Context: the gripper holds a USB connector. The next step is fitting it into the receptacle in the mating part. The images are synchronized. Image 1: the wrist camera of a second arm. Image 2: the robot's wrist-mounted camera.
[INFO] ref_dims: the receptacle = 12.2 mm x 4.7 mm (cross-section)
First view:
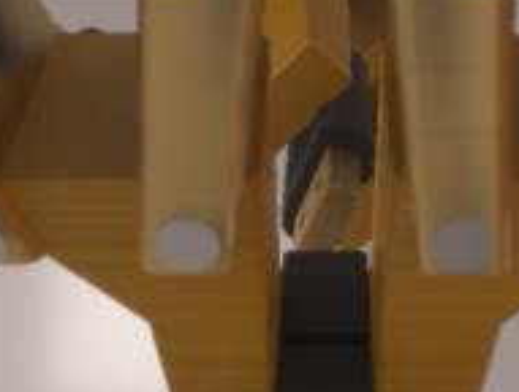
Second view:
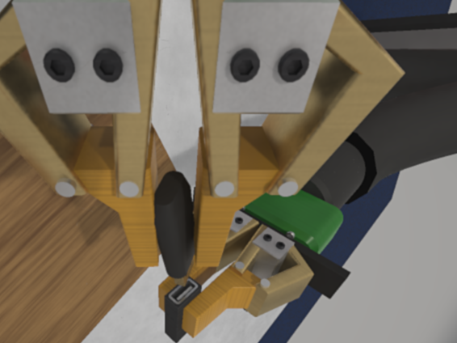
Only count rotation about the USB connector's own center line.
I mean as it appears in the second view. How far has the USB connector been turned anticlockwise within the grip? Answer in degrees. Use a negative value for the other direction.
-20.7

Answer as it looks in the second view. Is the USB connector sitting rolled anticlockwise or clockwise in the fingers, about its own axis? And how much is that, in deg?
Clockwise, 20.7°

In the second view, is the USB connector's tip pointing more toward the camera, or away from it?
Away

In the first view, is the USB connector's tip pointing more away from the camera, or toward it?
Toward
